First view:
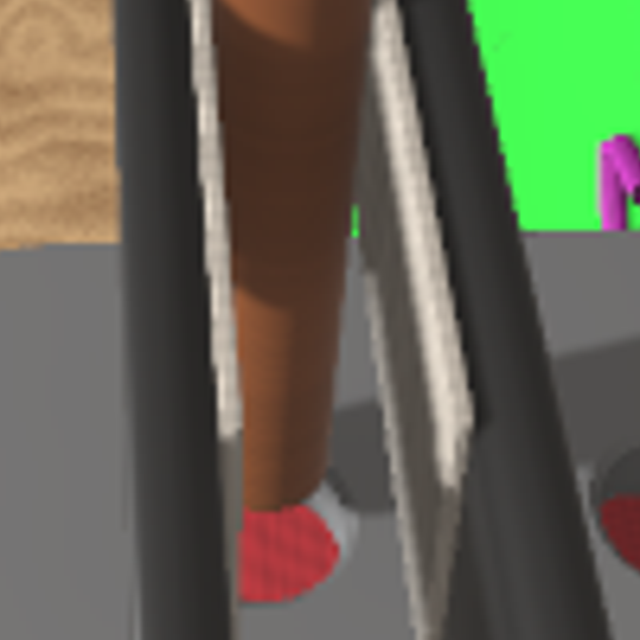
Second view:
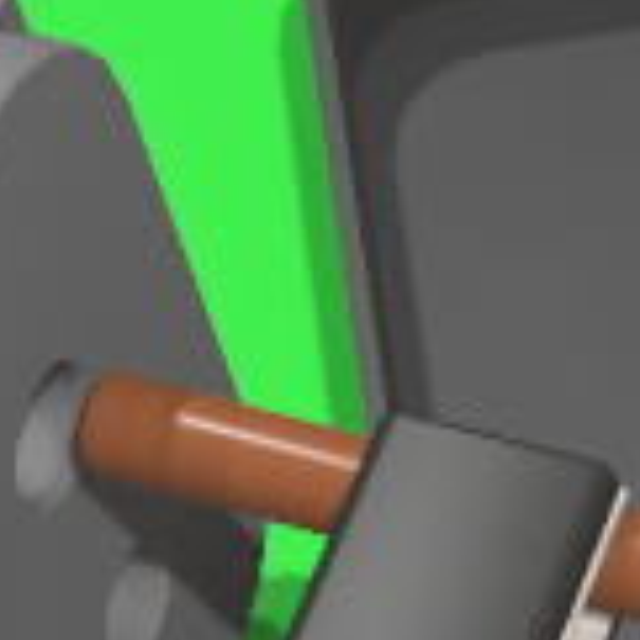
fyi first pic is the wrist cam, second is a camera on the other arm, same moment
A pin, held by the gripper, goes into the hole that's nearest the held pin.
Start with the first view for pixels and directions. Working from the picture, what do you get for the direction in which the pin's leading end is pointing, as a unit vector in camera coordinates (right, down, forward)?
[0.03, 0.77, 0.64]
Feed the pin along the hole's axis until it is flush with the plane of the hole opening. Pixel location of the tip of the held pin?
(261,482)
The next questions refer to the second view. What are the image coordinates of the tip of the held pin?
(93,418)
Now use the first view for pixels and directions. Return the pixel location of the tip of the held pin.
(261,464)
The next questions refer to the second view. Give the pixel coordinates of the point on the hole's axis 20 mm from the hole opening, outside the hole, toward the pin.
(266,492)
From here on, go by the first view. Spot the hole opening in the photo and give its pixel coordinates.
(259,517)
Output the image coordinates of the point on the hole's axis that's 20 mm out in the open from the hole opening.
(266,346)
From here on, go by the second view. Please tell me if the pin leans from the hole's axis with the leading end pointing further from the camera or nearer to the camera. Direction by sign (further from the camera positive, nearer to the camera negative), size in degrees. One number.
-1
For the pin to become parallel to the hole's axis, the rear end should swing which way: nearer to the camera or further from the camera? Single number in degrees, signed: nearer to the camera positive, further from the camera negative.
1
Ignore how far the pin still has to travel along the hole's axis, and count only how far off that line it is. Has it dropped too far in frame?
No
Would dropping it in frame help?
Yes
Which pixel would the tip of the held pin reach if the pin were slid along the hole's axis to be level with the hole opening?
(69,412)
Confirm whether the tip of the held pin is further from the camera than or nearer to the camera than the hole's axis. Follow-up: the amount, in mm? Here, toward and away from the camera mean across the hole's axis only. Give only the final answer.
Further, 2 mm
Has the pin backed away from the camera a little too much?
Yes
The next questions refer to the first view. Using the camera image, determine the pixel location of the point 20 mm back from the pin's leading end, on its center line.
(272,289)
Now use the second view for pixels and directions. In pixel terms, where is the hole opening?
(55,436)
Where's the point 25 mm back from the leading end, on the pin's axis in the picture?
(357,489)
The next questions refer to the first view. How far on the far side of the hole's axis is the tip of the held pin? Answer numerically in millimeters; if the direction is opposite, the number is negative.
3
